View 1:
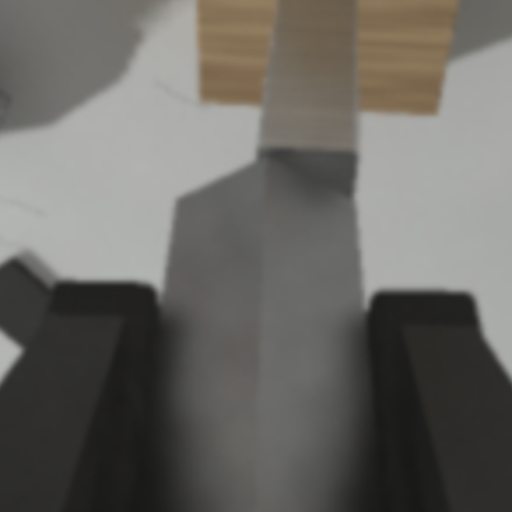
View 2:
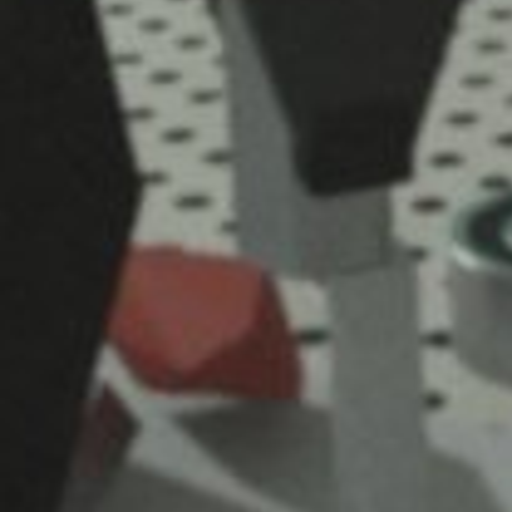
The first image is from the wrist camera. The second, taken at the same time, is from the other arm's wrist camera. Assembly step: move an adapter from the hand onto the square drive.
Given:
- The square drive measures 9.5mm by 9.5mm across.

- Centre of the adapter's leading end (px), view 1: (265, 238)
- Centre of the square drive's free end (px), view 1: (304, 191)
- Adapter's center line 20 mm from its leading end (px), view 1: (261, 391)
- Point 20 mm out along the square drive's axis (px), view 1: (295, 342)
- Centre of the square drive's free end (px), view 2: (369, 253)
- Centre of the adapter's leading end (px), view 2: (316, 246)
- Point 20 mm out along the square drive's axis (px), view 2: (360, 99)
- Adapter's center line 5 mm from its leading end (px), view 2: (314, 209)
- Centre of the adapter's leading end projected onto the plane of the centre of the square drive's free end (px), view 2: (316, 251)
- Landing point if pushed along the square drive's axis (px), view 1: (266, 234)
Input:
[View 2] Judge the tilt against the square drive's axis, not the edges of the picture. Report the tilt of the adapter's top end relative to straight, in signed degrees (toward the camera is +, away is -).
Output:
+3°
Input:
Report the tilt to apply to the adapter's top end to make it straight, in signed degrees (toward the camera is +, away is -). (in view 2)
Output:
-3°
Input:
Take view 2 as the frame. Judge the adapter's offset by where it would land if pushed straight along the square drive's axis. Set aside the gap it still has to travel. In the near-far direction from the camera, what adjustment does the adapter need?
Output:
Move it nearer the camera.
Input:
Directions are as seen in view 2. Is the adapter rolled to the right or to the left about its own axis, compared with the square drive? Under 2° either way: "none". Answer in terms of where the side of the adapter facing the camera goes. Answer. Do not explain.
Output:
Right
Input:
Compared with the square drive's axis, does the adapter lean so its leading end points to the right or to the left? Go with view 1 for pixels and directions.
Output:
Left
